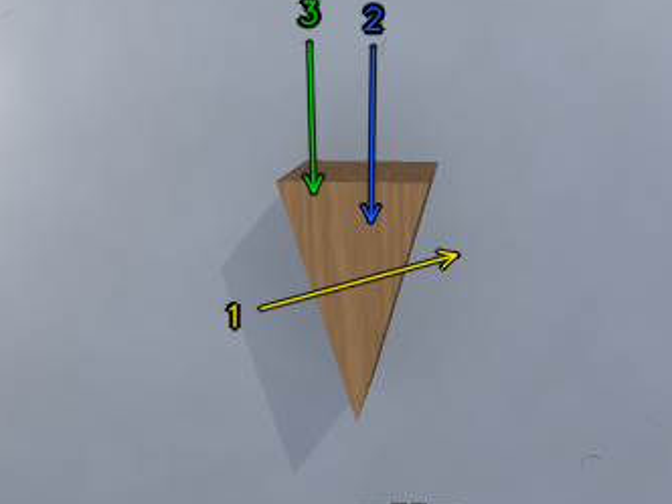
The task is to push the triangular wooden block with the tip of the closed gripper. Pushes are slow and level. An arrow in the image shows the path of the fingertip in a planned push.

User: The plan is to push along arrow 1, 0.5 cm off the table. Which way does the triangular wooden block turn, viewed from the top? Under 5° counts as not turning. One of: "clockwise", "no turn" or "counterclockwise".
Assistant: counterclockwise
